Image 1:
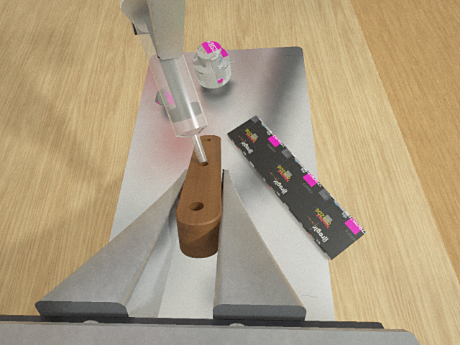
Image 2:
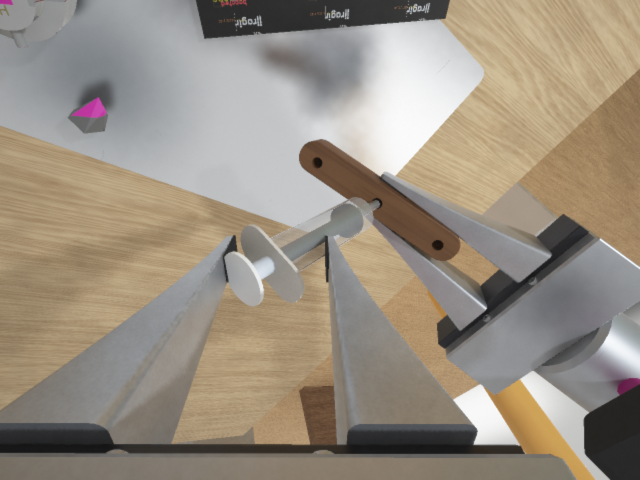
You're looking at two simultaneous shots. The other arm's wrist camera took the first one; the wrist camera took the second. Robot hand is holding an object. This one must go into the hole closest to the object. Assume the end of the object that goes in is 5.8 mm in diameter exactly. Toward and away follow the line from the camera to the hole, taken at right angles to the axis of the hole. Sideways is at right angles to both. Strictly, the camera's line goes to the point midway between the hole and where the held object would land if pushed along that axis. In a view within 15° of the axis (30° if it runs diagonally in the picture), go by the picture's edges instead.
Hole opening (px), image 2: [376, 203]
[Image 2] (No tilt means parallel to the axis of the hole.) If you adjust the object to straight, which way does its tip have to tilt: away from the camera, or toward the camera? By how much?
Away from the camera, 17 degrees
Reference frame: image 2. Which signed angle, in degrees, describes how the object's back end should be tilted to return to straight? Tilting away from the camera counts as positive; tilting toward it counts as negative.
-17°
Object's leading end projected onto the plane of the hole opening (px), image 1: [203, 163]
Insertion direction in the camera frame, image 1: [0.00, 0.89, 0.46]
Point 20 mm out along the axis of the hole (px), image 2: [372, 212]
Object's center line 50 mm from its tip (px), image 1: [172, 77]
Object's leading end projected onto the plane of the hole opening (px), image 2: [376, 203]
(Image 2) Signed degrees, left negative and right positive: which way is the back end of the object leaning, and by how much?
-19°
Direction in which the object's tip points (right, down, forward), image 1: [0.32, 0.93, 0.16]
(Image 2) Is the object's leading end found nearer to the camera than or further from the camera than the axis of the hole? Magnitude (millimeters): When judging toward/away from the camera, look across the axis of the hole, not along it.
Nearer, 0.2 mm
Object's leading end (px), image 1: [203, 161]
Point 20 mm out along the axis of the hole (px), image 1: [201, 131]
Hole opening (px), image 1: [202, 163]
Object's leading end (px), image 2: [376, 203]
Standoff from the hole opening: 1.5 mm
